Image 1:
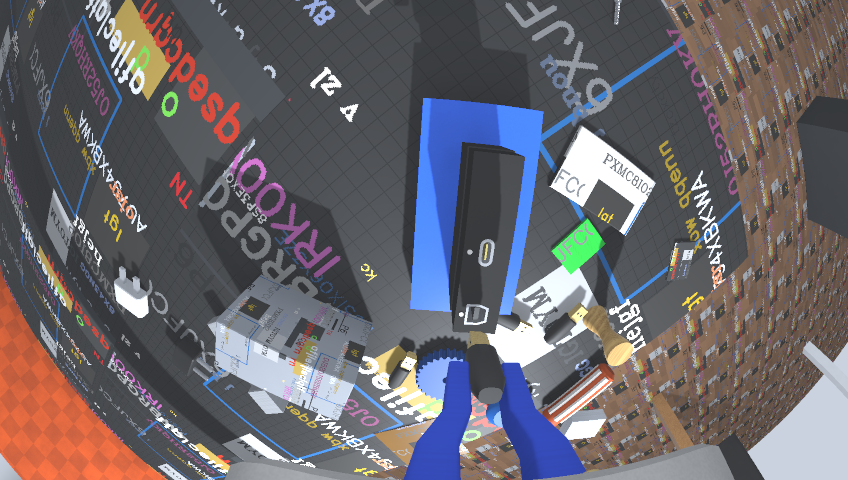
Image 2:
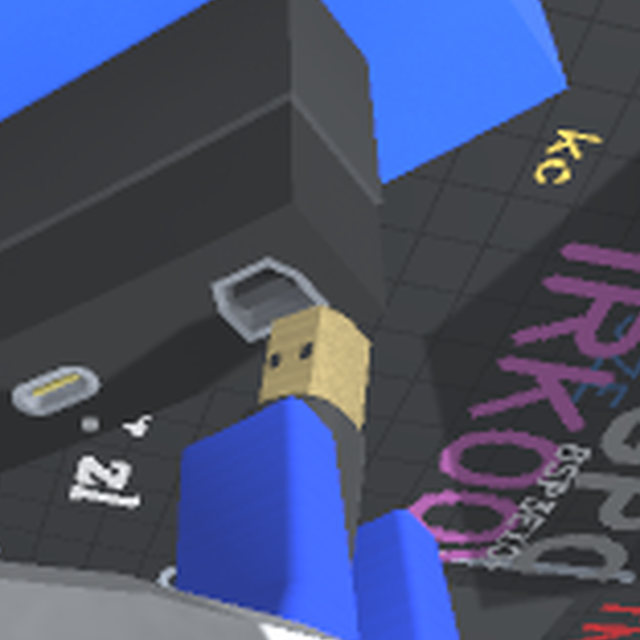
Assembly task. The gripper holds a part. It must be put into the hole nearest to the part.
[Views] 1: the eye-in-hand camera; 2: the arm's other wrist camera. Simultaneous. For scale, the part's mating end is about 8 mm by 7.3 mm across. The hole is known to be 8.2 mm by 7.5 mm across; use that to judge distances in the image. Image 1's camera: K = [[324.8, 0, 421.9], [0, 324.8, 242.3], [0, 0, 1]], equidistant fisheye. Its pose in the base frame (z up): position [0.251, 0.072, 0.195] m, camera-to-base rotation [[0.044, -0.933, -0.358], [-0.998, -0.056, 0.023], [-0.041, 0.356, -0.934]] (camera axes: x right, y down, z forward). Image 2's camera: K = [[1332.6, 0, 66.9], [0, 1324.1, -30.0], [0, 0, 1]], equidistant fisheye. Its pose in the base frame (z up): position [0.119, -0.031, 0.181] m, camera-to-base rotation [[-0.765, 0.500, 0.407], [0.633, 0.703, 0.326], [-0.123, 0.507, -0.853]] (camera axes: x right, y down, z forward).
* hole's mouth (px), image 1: (476, 314)
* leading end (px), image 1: (477, 339)
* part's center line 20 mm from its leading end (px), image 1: (483, 366)
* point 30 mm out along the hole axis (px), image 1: (485, 361)
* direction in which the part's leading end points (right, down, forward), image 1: [0.04, -0.22, 0.98]
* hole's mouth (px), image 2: (265, 298)
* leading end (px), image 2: (317, 332)
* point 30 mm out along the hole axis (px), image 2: (259, 528)
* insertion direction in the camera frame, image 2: [0.12, -0.51, 0.85]
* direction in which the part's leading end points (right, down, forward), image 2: [0.23, -0.57, 0.79]
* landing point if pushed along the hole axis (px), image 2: (315, 271)
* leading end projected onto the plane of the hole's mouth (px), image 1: (475, 327)

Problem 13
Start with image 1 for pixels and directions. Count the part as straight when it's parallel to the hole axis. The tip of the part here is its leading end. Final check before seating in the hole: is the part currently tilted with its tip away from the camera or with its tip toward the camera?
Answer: It is tilted with its tip 8.0° away from the camera.

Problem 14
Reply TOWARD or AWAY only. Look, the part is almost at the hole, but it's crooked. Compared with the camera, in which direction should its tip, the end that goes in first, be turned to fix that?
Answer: TOWARD

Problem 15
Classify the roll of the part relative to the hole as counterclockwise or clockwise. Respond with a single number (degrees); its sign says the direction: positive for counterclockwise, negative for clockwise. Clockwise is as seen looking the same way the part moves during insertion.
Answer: 0.0

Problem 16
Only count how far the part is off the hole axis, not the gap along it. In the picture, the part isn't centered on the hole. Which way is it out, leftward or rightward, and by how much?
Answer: Leftward, 1.5 mm

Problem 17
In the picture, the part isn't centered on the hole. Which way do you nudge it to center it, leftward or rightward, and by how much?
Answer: Rightward, 1.5 mm

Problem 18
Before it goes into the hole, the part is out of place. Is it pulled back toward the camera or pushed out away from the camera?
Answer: Pushed out

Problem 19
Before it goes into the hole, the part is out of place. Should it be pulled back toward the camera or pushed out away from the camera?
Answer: Pulled back
